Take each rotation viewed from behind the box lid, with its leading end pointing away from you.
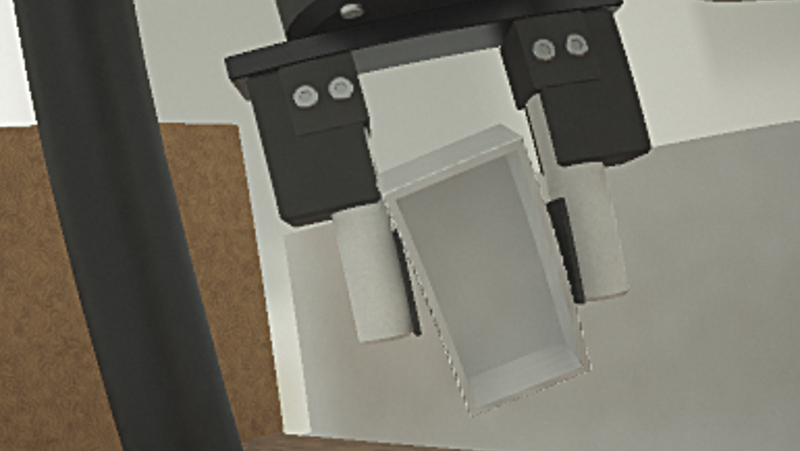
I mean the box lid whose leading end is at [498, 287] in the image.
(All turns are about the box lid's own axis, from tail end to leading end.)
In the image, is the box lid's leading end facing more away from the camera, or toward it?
toward

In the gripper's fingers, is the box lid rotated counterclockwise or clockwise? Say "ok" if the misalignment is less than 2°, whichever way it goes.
clockwise
